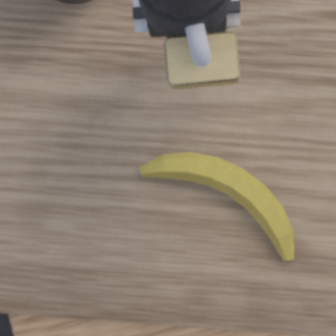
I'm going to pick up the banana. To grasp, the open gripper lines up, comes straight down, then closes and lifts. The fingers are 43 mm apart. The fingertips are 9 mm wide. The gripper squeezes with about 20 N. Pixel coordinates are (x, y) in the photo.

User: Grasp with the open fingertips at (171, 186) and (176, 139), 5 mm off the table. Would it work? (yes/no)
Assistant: yes
